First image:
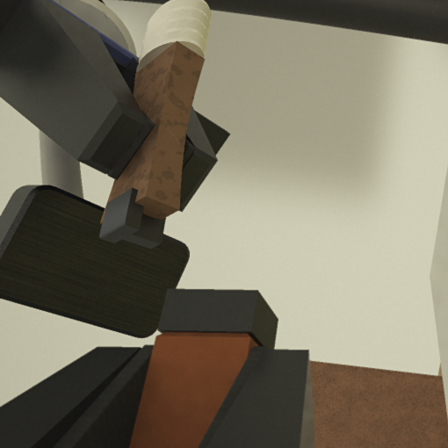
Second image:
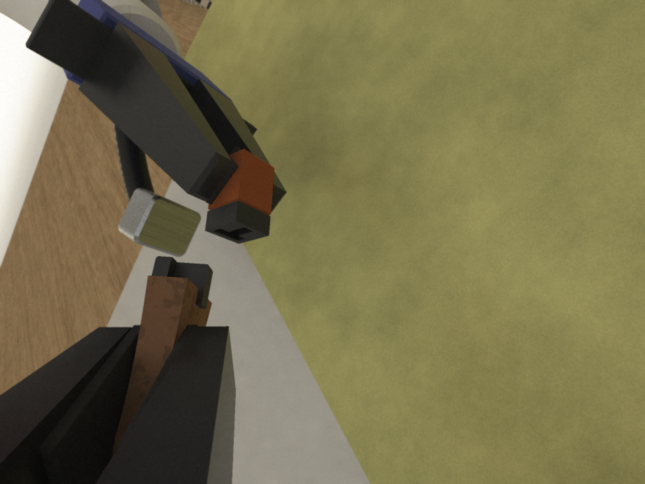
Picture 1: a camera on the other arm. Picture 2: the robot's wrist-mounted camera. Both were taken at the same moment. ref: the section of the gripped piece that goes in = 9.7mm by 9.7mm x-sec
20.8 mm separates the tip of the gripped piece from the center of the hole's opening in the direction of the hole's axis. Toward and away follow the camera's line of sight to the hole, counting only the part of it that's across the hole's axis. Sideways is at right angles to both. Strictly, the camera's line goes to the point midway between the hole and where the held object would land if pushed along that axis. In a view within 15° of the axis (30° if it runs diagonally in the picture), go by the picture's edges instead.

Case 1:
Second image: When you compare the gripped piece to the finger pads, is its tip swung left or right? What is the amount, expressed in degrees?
right, 5°
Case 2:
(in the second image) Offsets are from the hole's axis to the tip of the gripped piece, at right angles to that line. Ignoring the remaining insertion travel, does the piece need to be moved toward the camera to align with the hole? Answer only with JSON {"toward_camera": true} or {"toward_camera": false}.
{"toward_camera": false}
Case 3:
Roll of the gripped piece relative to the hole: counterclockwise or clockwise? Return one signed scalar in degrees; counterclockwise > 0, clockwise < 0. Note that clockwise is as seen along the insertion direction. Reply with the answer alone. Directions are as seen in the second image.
-36
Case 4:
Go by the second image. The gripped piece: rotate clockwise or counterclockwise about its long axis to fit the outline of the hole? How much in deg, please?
counterclockwise, 36°
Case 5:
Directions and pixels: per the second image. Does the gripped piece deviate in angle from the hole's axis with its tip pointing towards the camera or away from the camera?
away
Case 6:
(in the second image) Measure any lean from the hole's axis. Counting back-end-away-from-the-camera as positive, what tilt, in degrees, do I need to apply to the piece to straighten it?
2 degrees
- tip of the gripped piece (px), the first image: (134, 239)
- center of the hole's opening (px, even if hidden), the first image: (226, 304)
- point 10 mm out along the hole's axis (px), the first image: (237, 247)
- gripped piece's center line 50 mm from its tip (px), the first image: (171, 57)
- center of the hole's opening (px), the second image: (237, 233)
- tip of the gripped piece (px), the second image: (188, 265)
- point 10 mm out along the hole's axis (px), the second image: (233, 265)
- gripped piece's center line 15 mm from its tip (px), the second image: (172, 338)
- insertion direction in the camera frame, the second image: [0.03, -0.94, 0.35]
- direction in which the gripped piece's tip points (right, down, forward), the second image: [0.08, -0.92, 0.39]
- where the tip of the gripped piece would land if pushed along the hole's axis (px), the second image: (201, 176)
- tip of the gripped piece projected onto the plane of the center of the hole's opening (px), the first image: (106, 338)
